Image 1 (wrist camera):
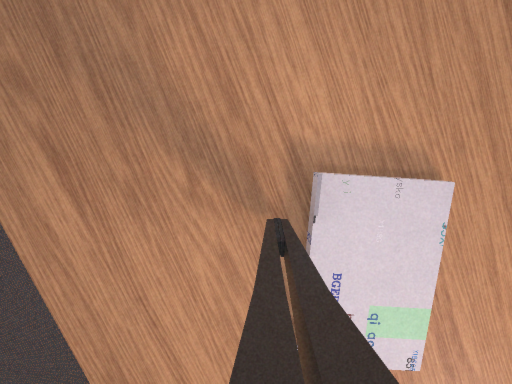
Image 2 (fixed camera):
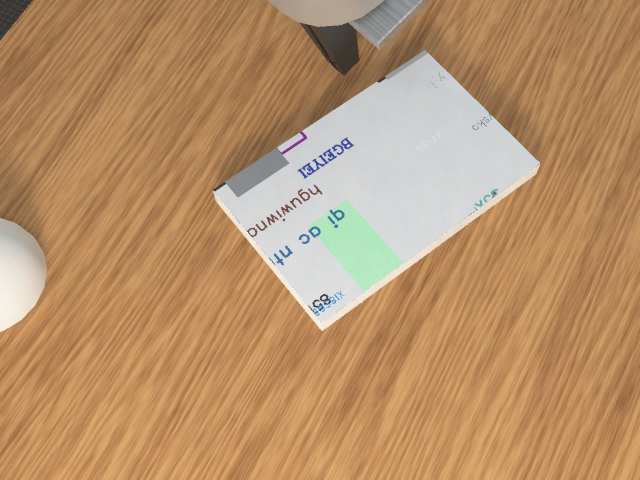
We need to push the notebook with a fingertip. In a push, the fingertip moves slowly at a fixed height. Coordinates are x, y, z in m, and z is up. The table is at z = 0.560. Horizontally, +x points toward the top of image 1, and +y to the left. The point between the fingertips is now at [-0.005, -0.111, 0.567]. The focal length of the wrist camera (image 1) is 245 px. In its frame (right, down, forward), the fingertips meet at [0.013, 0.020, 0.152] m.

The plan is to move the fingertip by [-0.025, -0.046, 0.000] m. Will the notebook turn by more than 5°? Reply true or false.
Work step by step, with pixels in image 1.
The push goes from [276, 224] to [347, 262].
In image 1, it goes mostly right.
The center of mass is at [368, 274].
The push's line passes through the center of mass.
Pushing right, through the center of mass, slides it with almost no turn.
Answer: false

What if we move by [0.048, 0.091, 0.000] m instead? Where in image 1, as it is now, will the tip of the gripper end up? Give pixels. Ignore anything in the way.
[122, 146]

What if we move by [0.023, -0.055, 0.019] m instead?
[384, 192]

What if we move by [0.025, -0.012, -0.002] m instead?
[296, 184]

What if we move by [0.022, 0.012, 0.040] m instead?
[258, 201]

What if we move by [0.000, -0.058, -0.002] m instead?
[368, 223]

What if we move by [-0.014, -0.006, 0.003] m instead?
[286, 249]
